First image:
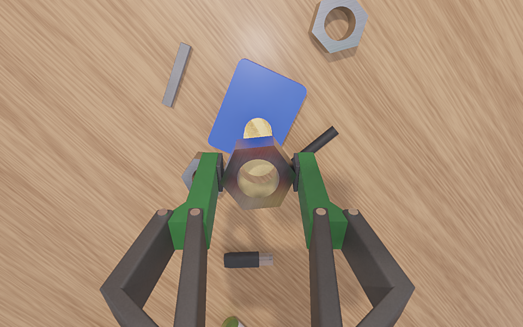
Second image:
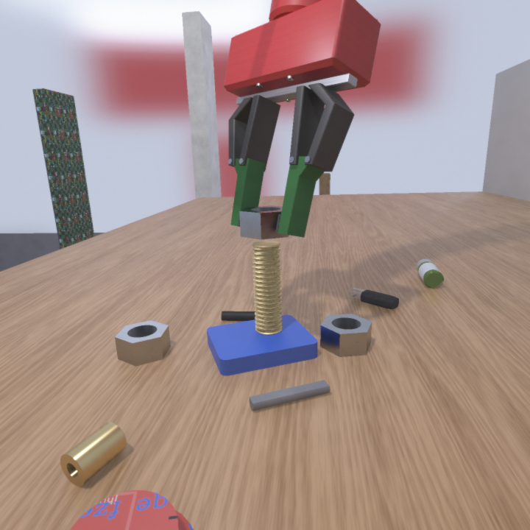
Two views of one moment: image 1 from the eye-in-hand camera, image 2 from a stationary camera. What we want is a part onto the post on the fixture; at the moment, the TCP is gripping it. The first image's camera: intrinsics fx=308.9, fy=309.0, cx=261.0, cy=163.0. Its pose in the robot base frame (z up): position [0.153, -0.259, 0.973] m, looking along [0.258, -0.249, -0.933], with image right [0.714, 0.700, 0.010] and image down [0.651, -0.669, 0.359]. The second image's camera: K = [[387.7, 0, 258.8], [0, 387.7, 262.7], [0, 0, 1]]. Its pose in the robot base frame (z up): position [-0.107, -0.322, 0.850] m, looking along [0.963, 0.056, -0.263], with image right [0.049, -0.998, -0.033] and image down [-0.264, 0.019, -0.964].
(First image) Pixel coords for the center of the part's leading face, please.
(258, 166)
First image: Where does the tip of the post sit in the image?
(258, 160)
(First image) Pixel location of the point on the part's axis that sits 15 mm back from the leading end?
(258, 175)
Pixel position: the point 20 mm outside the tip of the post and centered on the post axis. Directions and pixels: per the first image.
(258, 172)
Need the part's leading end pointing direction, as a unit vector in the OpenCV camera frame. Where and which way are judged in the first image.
[-0.01, -0.36, 0.93]
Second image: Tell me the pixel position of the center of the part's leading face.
(266, 234)
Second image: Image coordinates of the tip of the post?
(266, 243)
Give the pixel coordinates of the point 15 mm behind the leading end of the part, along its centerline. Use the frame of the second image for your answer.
(266, 215)
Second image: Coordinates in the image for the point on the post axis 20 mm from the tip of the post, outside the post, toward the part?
(265, 218)
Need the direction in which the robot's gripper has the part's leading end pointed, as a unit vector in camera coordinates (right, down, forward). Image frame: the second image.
[0.03, 0.96, 0.26]
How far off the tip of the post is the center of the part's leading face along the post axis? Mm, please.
7.3 mm
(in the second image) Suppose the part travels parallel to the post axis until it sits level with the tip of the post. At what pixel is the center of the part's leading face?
(267, 242)
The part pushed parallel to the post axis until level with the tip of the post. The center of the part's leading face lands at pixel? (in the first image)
(258, 162)
